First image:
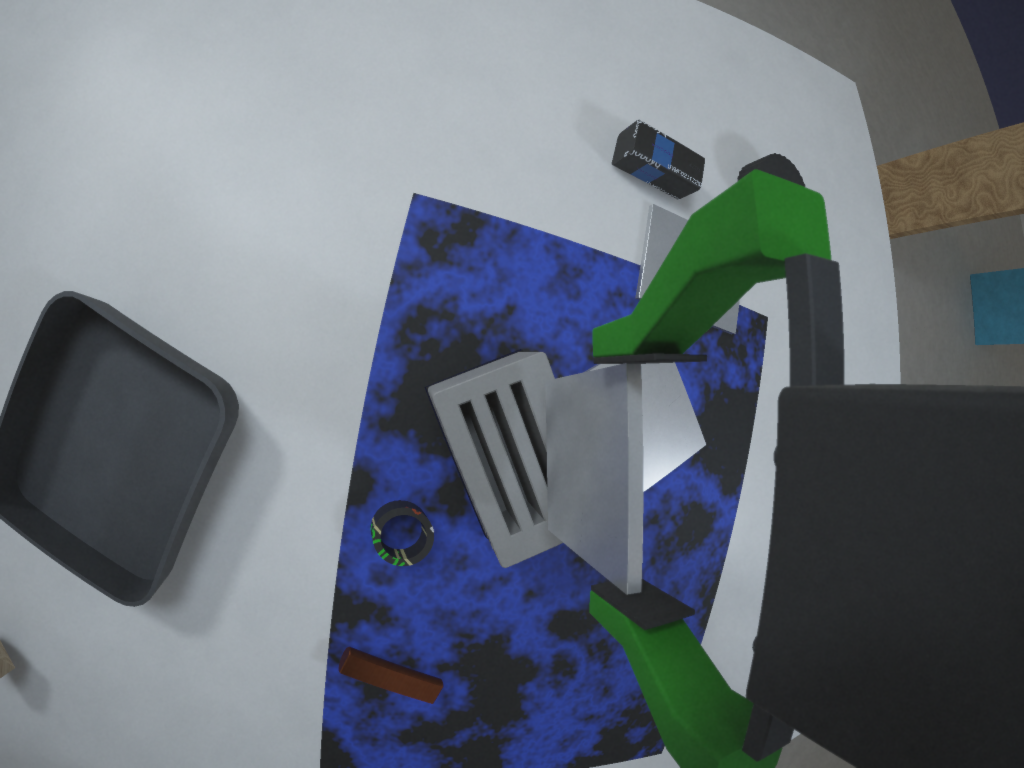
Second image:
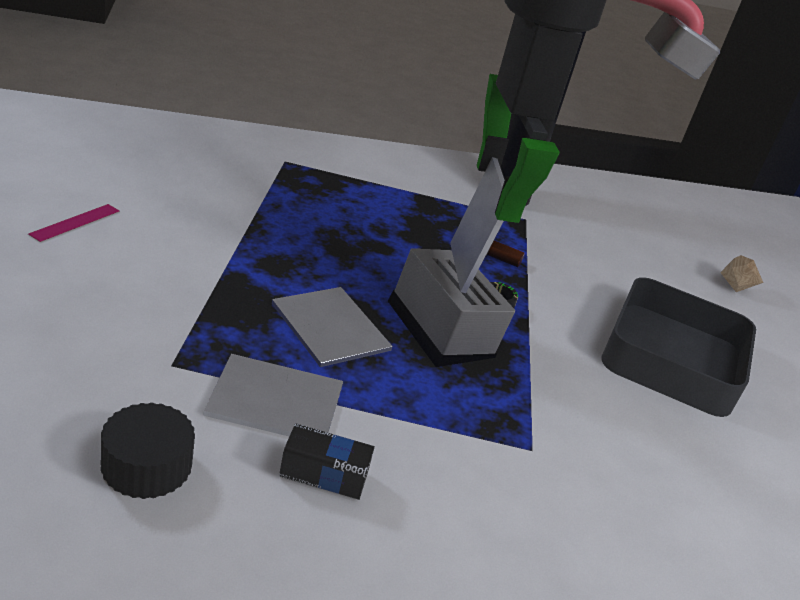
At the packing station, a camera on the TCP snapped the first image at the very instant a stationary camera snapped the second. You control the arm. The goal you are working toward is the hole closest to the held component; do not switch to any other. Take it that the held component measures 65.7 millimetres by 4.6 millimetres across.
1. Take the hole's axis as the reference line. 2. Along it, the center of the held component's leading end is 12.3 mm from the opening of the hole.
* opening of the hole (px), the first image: (540, 450)
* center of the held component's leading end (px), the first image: (551, 456)
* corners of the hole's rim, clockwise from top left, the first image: (510, 385), (521, 381), (568, 510), (558, 515)
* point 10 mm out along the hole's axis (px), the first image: (546, 455)
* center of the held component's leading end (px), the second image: (457, 267)
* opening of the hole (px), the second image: (454, 280)
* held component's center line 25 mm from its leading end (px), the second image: (469, 243)
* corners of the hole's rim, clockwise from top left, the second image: (432, 258), (438, 258), (477, 304), (471, 304)
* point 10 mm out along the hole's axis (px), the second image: (458, 270)
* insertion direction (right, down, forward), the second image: [-0.32, 0.81, 0.48]
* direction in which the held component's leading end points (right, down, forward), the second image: [-0.35, 0.74, 0.57]
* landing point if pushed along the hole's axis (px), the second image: (452, 280)
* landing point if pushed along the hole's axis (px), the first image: (544, 450)
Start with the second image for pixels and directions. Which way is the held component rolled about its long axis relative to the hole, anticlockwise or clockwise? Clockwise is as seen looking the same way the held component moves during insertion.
clockwise
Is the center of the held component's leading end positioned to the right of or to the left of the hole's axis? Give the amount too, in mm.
left, 1.6 mm
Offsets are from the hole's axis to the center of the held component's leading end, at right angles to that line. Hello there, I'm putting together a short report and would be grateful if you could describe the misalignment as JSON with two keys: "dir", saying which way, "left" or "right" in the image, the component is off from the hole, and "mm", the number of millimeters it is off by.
{"dir": "left", "mm": 1.6}
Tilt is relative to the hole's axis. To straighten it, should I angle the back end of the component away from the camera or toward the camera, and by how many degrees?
Away from the camera, 6 degrees
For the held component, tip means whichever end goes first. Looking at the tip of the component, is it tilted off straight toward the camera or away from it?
Away
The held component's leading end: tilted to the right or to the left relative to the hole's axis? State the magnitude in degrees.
left, 3°
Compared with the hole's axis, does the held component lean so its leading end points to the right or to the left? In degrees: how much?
left, 3°
